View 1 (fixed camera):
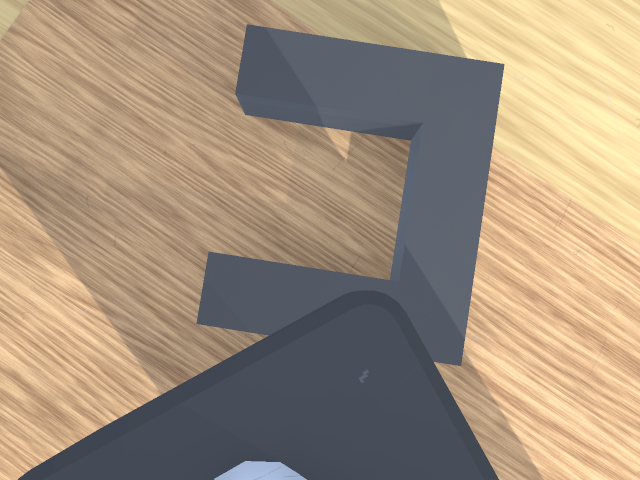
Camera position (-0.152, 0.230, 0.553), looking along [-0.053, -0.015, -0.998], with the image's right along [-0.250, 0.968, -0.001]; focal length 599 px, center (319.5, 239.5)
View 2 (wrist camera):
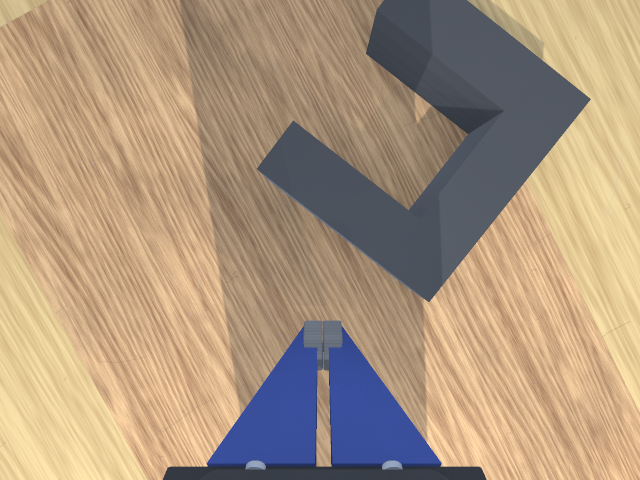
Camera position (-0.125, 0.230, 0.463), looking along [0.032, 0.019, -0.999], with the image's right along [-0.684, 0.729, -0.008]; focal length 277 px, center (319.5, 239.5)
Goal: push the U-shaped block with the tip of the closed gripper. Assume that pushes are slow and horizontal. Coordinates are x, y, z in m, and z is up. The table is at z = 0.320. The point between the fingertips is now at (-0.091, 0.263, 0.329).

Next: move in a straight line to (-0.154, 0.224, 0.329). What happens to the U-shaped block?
It slides, and turns clockwise by about 10° (seen from above).

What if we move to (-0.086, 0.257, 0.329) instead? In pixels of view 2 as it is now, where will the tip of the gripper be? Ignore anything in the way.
(306, 324)

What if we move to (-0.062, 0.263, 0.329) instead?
(283, 367)

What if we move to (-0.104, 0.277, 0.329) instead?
(362, 326)
